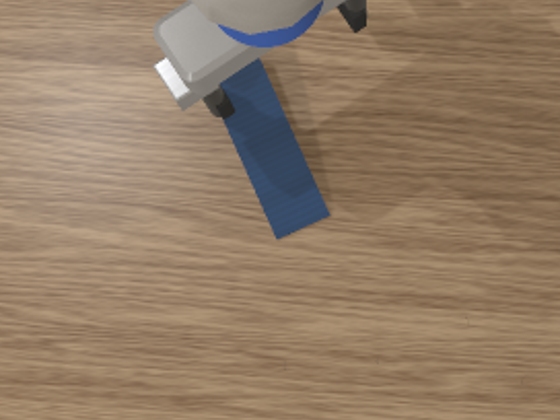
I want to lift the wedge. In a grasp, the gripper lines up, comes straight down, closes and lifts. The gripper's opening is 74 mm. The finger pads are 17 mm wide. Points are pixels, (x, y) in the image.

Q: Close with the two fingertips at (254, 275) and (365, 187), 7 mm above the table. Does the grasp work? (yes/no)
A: no
